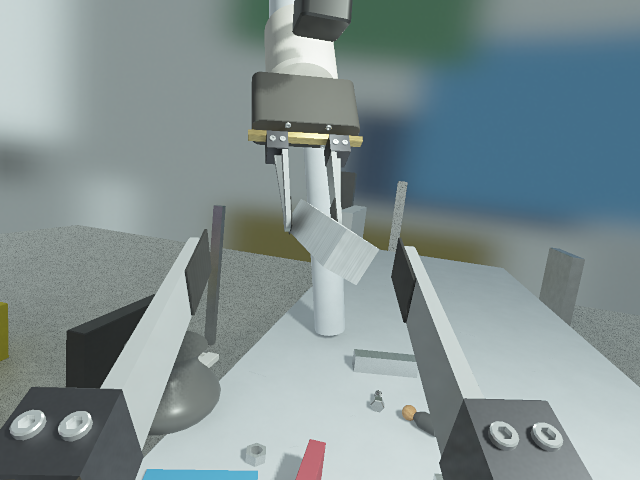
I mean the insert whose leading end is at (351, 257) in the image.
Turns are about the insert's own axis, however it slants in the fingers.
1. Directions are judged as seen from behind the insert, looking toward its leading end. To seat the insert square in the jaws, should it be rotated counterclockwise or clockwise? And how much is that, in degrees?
clockwise, 30 degrees

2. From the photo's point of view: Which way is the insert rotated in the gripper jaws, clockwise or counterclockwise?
clockwise

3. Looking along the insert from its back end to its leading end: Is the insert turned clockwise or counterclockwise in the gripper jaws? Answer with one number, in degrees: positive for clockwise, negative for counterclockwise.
-30
